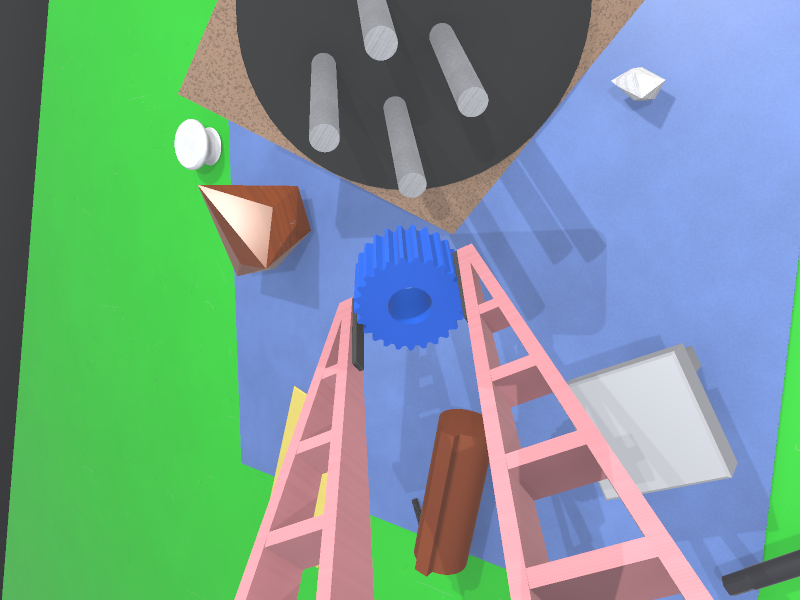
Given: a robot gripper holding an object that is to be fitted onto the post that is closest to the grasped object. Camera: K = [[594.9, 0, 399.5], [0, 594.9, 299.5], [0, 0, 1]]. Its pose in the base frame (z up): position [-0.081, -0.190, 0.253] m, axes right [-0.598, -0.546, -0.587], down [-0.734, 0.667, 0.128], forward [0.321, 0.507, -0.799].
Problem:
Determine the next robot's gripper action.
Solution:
Tilt the object's tail end 2° to the right and 7° further from the camera, pivoting on its leading end. Move the object 7.1 mm to the right and 5.1 mm nearer to the camera. Then push it straight on.

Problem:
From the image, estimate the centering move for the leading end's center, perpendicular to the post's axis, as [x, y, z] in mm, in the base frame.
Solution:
[-1.1, -8.5, -1.3]

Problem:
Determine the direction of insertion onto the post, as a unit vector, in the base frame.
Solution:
[0.78, 0.00, -0.63]

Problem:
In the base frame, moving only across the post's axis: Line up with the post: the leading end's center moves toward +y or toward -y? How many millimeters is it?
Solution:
-y, 8.5 mm

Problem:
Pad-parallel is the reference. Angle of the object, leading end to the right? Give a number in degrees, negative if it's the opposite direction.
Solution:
-4
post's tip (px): (412, 185)
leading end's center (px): (407, 271)
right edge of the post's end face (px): (426, 182)
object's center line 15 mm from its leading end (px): (409, 299)
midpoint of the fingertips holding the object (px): (406, 279)
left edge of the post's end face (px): (398, 188)
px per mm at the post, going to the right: 2.9
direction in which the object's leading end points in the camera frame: [-0.04, -0.56, 0.83]
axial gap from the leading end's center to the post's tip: 39.4 mm
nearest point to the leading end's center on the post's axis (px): (427, 253)
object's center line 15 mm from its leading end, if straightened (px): (412, 304)
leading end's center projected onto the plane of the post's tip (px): (394, 201)
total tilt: 8°
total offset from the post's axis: 8.7 mm
